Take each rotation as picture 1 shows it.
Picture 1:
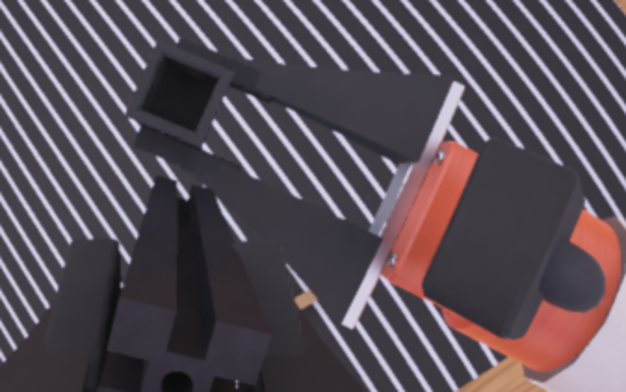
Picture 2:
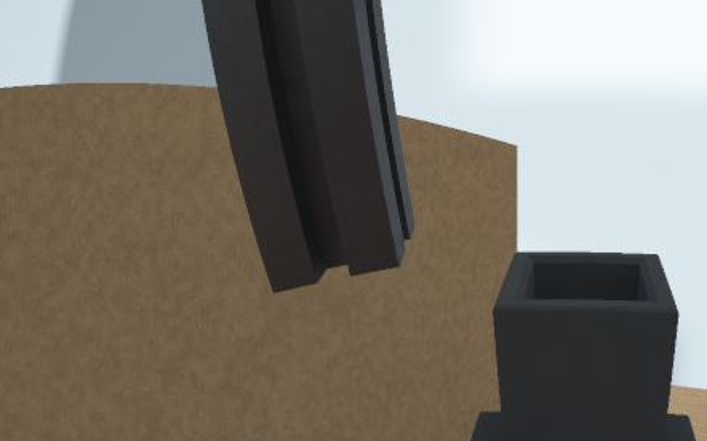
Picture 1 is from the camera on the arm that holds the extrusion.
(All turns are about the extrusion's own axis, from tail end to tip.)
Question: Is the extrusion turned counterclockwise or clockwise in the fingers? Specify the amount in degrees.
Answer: 13.7° clockwise

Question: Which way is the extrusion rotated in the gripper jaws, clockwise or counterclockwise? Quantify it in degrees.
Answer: 13.7° clockwise
